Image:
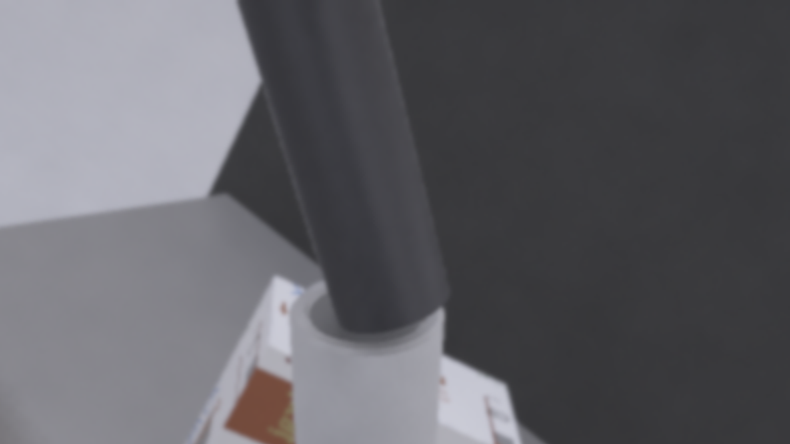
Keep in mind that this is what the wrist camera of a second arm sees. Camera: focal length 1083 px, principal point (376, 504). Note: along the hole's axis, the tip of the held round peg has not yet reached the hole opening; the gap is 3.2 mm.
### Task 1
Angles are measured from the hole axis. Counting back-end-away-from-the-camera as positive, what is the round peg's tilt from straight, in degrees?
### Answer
6.1 degrees
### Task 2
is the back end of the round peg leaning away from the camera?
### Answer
yes
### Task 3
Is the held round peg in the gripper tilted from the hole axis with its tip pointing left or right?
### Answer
Right
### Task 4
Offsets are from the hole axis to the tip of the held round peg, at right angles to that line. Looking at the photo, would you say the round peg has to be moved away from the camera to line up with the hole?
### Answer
Yes
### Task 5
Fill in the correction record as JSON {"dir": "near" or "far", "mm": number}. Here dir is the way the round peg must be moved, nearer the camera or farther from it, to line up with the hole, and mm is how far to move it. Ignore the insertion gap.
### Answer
{"dir": "far", "mm": 4.6}
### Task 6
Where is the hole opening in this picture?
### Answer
(366, 309)
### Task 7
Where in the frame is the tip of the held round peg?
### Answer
(392, 304)
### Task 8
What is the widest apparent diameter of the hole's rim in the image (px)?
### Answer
114
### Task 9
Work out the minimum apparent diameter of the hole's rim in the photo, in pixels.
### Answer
60
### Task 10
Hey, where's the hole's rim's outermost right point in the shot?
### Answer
(423, 309)
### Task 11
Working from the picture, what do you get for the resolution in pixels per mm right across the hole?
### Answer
12.5
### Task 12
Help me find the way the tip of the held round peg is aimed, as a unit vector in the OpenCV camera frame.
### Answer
[0.26, 0.79, 0.55]
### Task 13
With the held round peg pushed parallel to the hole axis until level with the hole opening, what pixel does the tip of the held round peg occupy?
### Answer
(392, 340)
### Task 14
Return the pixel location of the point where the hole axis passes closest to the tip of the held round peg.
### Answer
(366, 273)
